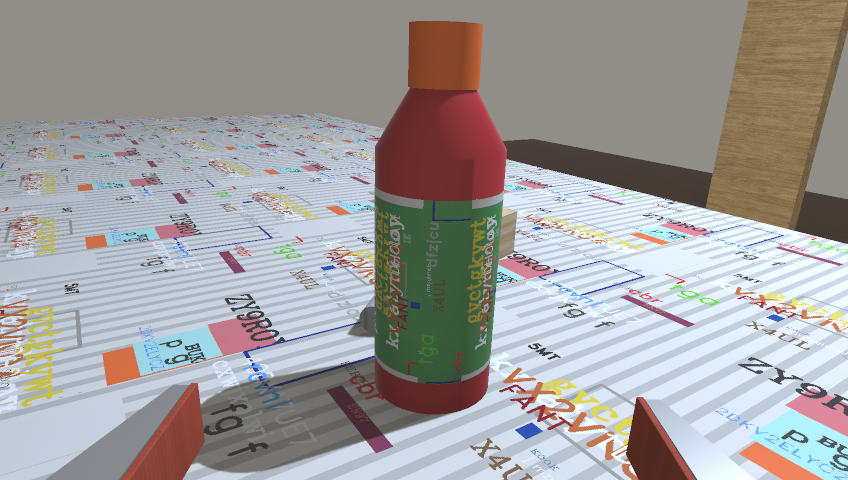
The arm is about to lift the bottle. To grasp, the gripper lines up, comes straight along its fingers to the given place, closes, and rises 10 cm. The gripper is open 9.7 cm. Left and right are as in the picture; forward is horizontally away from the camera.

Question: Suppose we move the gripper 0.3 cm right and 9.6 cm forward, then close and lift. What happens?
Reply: A finger catches its edge, and pushes it aside.
